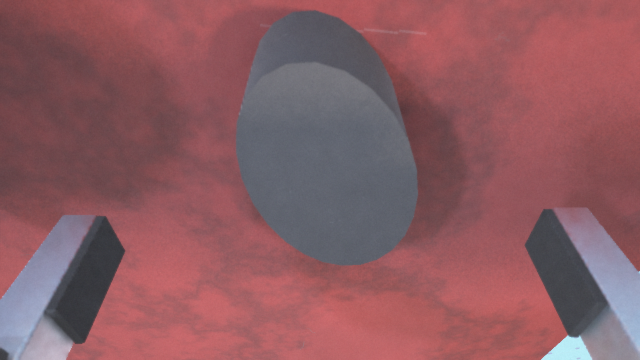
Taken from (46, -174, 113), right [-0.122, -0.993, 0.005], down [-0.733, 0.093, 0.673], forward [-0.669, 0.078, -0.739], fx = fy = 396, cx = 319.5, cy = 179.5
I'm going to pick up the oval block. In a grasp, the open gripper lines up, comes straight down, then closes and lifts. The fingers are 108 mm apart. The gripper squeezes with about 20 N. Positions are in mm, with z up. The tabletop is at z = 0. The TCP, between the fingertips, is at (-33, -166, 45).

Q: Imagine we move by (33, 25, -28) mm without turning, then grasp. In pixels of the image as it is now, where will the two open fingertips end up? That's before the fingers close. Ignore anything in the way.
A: (10, 77) and (420, 70)

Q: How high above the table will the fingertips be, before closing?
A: 17 mm

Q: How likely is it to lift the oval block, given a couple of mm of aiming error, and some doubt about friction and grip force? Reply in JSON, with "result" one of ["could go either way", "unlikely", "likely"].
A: {"result": "unlikely"}
